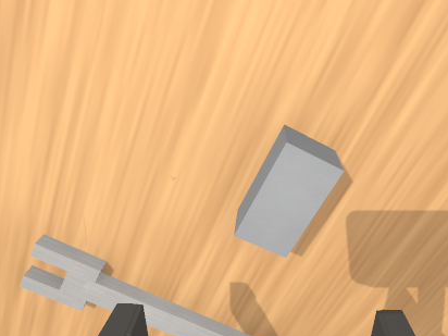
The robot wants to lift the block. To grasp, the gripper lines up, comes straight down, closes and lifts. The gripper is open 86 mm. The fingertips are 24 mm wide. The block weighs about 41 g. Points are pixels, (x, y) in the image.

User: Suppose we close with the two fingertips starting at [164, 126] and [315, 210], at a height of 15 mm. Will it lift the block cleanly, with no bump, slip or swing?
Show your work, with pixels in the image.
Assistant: Way in: clear.
The fingers overlap it by 12 mm from their tips.
Width at the pads: 29 mm
Once gripped, the pads press on it head-on.
Weight: about 41 g
Center of mass: [285, 192], 1 mm horizontally from the middle of where it's gripped
The pads can hold that.
Answer: Yes
